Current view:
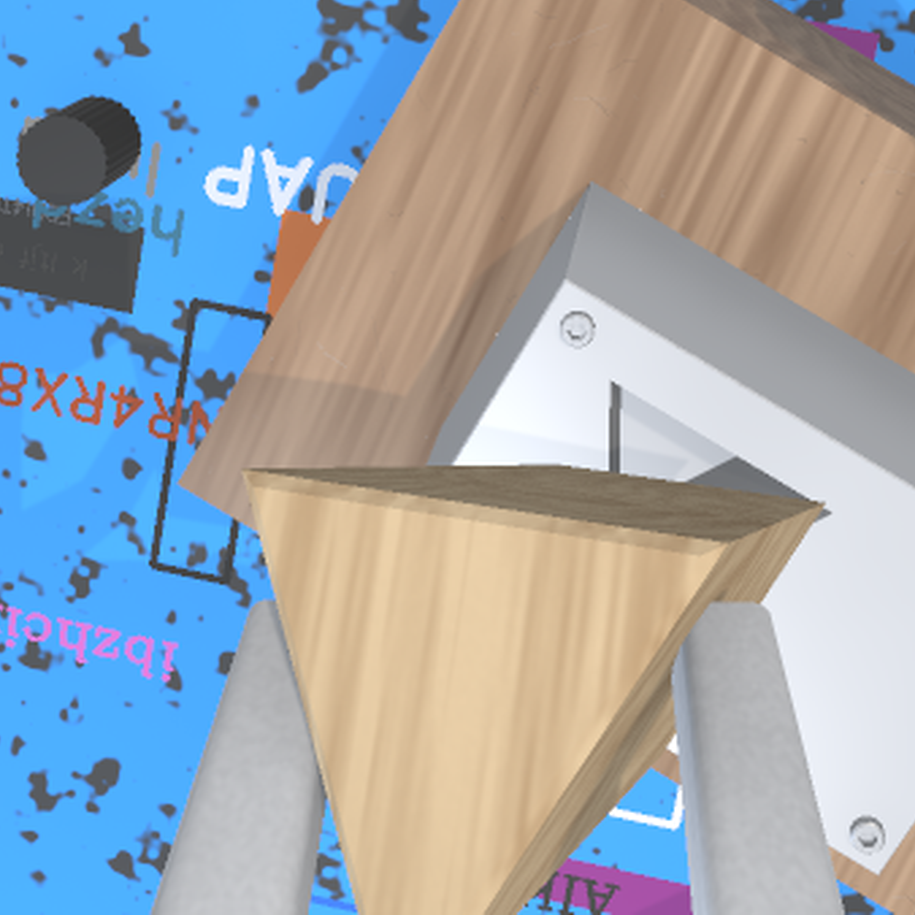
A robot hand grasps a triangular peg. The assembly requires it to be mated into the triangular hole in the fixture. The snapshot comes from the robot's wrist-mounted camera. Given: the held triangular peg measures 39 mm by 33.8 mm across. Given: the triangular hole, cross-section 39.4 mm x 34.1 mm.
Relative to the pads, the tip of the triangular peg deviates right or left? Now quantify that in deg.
Right, 16°
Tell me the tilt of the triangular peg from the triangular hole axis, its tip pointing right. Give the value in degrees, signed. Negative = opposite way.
+10
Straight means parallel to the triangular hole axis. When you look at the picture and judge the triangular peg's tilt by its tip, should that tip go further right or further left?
The tip should go further left.
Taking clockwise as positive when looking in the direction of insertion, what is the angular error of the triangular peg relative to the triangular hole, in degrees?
-27°
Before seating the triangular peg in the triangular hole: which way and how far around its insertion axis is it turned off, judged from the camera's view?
counterclockwise 27°
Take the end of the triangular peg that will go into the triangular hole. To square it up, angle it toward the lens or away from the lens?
Toward the lens
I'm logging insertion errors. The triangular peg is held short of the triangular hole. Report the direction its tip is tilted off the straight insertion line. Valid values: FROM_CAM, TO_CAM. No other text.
FROM_CAM
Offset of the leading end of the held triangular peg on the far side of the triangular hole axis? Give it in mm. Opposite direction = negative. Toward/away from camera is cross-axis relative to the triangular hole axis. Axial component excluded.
0
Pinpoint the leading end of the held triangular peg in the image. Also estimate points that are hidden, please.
[681, 569]
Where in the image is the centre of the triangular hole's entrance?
[683, 506]
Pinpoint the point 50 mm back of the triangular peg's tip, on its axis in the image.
[603, 603]
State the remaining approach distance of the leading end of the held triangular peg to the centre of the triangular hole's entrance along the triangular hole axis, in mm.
16 mm
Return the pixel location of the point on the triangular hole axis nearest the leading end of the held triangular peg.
[681, 569]
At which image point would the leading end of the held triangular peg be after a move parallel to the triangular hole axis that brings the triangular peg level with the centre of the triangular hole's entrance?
[683, 506]
